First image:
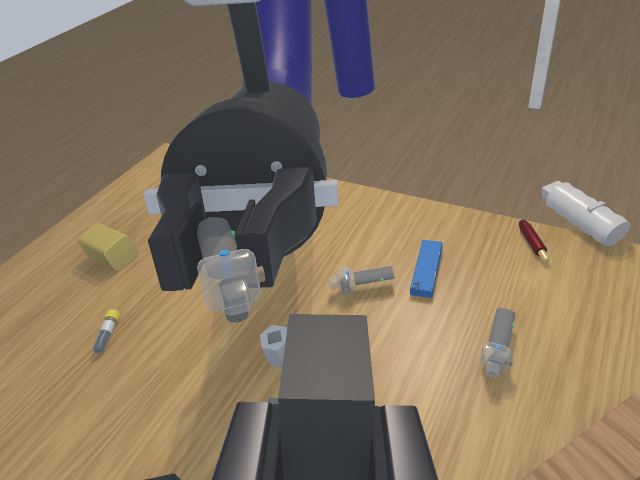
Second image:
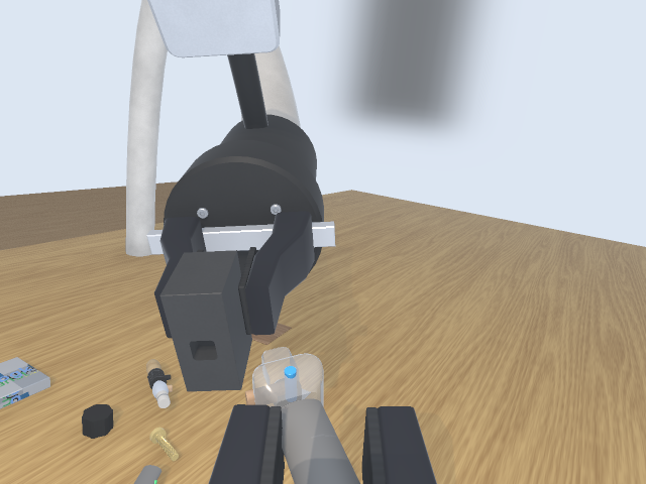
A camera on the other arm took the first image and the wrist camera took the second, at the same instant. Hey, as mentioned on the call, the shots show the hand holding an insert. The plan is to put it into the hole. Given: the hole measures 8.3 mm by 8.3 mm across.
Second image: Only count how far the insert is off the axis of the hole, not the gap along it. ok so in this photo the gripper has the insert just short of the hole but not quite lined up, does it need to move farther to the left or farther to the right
farther to the left
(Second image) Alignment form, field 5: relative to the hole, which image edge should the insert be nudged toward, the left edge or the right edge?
Left edge
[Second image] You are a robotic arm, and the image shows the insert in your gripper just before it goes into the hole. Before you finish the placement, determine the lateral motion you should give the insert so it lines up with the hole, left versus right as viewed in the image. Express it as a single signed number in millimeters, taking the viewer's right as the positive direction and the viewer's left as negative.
-20.9 mm
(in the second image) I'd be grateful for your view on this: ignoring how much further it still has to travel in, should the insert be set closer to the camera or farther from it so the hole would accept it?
farther
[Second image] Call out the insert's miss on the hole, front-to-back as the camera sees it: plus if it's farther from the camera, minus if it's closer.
-19.3 mm
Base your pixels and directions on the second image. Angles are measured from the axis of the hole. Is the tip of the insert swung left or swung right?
It's swung left.
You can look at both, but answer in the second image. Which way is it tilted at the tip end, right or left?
left
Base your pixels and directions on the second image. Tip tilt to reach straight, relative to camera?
7° toward the camera.
